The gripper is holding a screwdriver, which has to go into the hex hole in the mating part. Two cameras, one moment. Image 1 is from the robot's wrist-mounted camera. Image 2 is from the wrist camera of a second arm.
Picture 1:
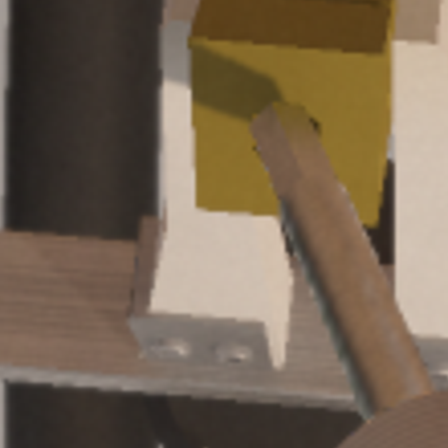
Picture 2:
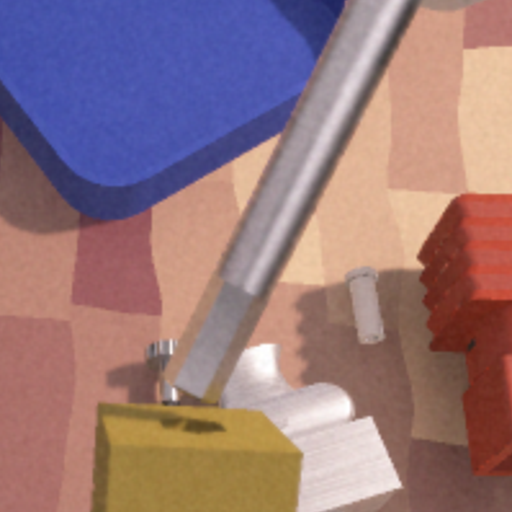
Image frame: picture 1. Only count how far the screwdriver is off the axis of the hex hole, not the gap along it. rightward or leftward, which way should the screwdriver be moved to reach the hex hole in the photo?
rightward

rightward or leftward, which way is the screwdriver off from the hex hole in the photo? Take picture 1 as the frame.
leftward

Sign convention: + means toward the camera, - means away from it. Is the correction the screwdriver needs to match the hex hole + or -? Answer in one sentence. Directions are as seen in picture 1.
The correction is -.

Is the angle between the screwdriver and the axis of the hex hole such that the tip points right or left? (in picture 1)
Left

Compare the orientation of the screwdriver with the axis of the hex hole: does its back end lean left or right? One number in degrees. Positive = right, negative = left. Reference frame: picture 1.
22

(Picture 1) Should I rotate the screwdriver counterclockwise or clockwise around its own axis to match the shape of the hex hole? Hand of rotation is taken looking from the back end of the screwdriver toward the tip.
Clockwise

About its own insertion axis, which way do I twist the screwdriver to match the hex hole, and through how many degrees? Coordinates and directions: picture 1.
Clockwise, through 16 degrees.
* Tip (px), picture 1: (280, 126)
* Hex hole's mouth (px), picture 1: (286, 136)
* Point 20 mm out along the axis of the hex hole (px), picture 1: (251, 290)
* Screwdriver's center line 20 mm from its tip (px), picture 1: (350, 289)
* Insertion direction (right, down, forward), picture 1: [0.06, -0.73, 0.68]
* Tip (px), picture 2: (188, 391)
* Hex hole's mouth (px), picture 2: (192, 425)
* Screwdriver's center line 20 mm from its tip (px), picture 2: (296, 176)
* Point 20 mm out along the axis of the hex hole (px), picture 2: (212, 183)
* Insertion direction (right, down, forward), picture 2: [-0.06, 0.97, 0.23]
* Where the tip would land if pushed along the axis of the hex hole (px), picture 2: (185, 419)
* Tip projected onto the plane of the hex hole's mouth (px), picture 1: (283, 109)
